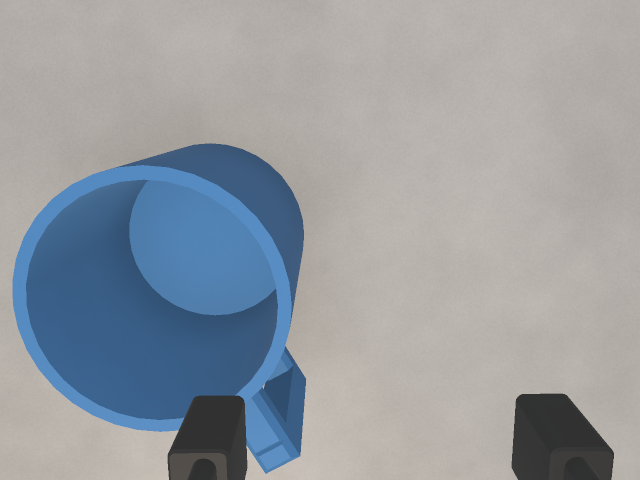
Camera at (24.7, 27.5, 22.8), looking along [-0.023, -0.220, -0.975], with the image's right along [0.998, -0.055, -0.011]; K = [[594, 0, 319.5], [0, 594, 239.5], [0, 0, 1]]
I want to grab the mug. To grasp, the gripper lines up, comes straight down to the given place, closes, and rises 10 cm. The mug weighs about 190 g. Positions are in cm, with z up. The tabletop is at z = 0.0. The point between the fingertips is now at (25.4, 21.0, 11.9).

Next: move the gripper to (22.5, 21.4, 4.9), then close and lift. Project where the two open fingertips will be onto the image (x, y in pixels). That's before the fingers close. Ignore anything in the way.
(180, 307) and (351, 306)

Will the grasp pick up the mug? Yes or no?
Yes
